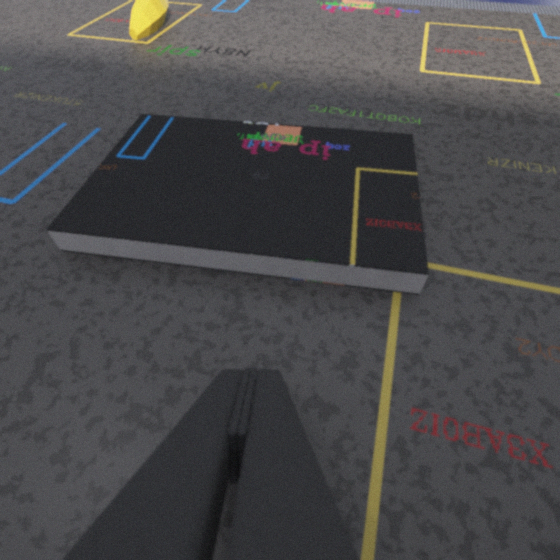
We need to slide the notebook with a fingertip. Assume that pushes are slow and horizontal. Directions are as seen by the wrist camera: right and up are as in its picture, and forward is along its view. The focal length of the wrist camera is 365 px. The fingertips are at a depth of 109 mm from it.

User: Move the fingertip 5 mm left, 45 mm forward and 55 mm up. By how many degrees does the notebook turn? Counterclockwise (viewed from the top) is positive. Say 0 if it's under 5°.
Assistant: 0

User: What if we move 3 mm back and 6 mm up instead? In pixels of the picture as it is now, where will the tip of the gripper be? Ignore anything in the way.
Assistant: (249, 370)
